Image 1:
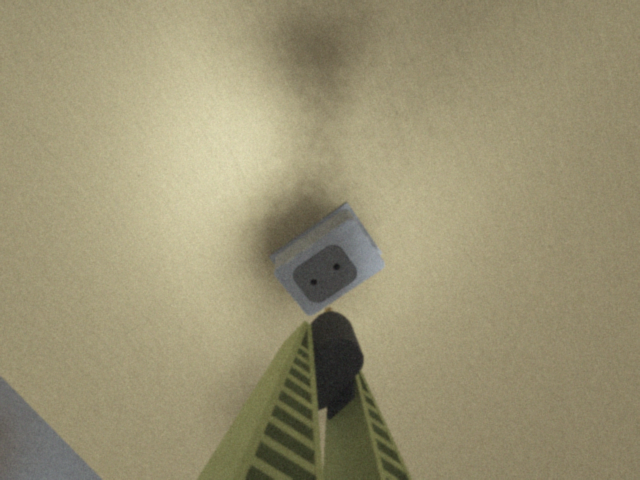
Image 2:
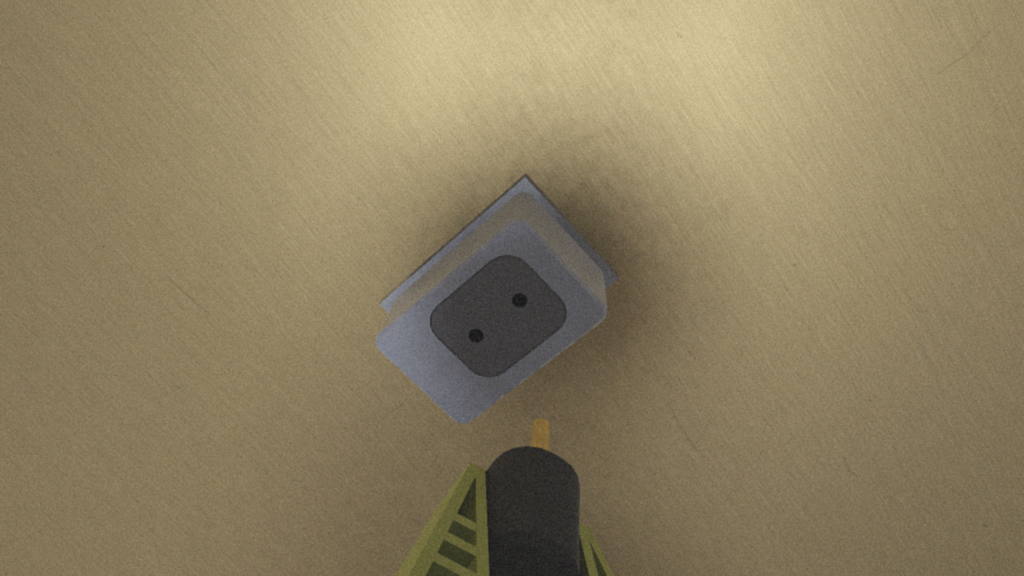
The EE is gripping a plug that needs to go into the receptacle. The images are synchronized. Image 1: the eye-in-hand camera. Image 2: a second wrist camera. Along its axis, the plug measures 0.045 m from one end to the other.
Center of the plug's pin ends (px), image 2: [518, 451]
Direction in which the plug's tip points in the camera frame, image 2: [0.08, -0.44, 0.89]
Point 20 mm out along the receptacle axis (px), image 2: [491, 347]
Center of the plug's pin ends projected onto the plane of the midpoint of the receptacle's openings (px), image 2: [532, 321]
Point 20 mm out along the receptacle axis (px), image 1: [328, 286]
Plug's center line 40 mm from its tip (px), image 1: [324, 370]
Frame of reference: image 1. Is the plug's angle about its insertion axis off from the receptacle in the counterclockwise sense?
Yes.
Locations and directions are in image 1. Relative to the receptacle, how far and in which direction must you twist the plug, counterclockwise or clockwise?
Twist it 15° clockwise.
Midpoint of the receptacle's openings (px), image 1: [325, 274]
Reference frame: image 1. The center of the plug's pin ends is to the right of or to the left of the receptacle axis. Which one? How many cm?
Left, 1.04 cm
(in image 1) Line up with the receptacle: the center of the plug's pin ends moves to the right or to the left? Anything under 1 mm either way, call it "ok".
Right
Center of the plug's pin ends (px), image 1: [316, 324]
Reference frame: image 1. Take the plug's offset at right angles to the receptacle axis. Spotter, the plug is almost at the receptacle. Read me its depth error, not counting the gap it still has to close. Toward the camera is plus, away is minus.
+3.9 mm
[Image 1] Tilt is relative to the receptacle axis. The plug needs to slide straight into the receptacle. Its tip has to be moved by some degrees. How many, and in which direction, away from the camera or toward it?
2 degrees, toward the camera.
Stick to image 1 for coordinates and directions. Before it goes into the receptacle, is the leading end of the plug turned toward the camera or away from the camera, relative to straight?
away
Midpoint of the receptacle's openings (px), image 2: [497, 318]
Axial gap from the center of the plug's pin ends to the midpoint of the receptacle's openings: 7.10 cm
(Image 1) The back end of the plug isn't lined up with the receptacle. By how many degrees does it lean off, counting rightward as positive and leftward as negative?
+2°
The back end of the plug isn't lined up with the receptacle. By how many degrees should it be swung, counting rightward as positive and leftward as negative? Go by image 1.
-2°
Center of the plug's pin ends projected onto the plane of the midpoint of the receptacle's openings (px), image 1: [309, 272]
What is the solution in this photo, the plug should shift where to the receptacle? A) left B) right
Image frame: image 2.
A
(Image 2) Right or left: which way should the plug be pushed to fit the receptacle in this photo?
It should be pushed to the left.
